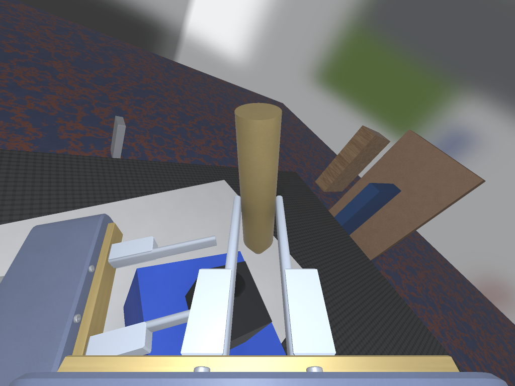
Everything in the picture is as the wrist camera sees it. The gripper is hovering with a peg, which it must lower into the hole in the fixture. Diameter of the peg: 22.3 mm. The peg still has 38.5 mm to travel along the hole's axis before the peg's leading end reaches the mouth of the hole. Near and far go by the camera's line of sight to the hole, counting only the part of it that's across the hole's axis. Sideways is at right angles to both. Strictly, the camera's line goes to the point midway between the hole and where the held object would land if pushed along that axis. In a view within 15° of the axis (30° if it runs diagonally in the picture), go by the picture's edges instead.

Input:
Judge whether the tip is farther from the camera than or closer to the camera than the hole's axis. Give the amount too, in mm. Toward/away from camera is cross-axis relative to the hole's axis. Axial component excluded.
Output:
farther, 10 mm
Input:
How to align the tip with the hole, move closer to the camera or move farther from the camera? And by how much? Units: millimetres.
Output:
closer, 10 mm
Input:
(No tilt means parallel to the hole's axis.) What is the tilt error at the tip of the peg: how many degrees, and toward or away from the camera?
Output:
18° away from the camera
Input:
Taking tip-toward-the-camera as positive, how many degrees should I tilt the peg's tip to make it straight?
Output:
18 degrees
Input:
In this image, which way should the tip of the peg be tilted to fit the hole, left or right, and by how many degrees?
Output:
Left, 22 degrees
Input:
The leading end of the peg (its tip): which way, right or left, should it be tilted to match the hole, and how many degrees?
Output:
Left, 22°
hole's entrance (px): [233, 283]
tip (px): [258, 249]
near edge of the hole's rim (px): [225, 292]
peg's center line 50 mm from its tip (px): [258, 202]
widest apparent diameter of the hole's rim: 28 px
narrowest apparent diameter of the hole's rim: 23 px
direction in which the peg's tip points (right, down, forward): [0.00, 0.76, 0.64]
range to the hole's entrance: 20.2 cm
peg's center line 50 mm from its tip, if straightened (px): [293, 207]
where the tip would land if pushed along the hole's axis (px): [237, 273]
